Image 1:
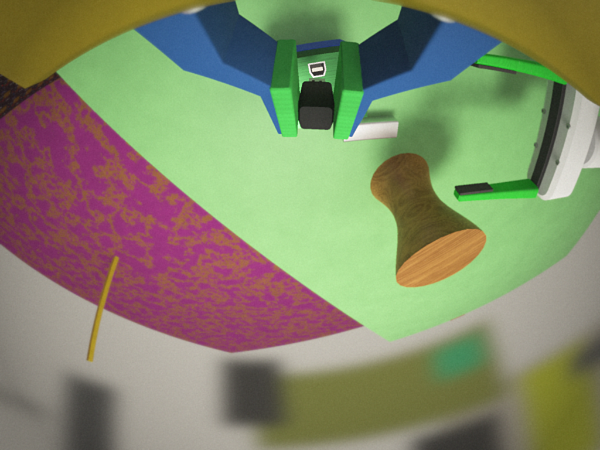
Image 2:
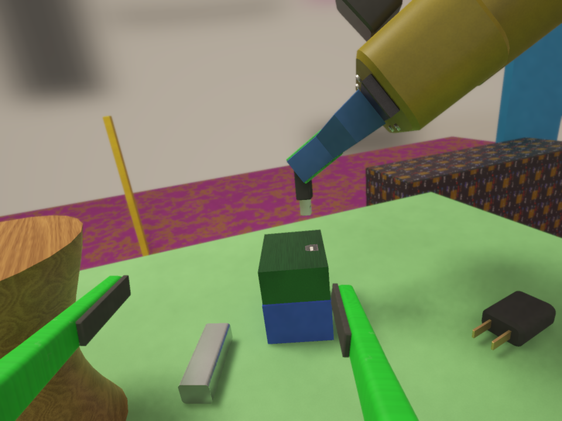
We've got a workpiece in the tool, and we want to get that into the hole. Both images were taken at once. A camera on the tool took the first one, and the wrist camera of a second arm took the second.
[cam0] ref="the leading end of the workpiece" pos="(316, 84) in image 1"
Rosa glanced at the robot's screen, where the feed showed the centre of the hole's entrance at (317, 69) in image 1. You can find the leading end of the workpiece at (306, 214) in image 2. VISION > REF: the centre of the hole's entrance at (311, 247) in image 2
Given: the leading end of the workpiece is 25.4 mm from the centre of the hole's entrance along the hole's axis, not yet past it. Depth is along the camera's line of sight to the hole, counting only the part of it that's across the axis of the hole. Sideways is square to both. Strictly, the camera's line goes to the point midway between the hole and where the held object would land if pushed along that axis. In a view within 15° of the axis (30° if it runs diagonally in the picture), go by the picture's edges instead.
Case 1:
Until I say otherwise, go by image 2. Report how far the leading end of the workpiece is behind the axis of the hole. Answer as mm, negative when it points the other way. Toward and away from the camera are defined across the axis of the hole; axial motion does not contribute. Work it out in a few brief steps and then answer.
Image 2: tip at (306, 214), hole at (311, 247)
Image 1: tip at (316, 84), hole at (317, 69)
Let g be the gap along the axis, d the offset away from image 2's camera, and s the offset to the right in image 2
s ≈ -1.9 mm
In image 2 it looks 24.6 mm out along the axis: 0.89 g + 0.46 d = 24.6
In image 1 it looks -5.0 mm across the axis (right is positive): -0.89 d + 0.45 s = -5.0
Solving: g = 25.2 mm, d = 4.7 mm
Final answer: 4.7
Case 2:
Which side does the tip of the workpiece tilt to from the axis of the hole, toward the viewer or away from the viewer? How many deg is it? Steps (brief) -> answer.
If it were straight, the workpiece would be seen about 68° from end-on
It's seen about 77° from end-on
Its tail end leans 77 - 68 = 9° away from the viewer, so its tip points toward the viewer
Final answer: toward, 9°
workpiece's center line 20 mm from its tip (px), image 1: (316, 97)
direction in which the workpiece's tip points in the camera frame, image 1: [0.07, -0.77, 0.63]
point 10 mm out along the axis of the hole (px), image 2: (310, 235)
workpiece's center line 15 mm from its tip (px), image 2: (304, 194)
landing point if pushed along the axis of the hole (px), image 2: (308, 245)
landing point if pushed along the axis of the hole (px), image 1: (310, 73)
